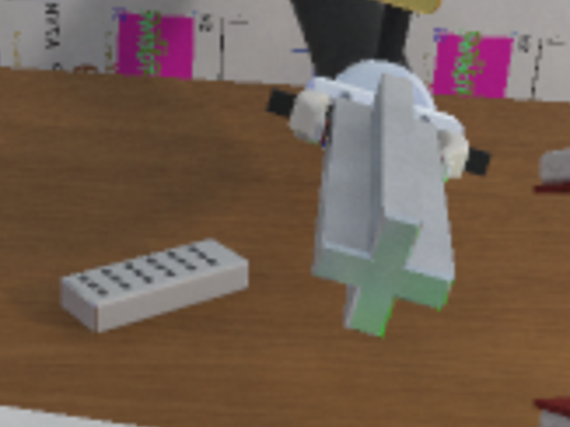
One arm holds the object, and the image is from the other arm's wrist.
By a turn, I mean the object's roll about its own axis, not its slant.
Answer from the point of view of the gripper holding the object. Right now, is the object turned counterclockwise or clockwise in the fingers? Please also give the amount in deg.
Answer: 0 degrees
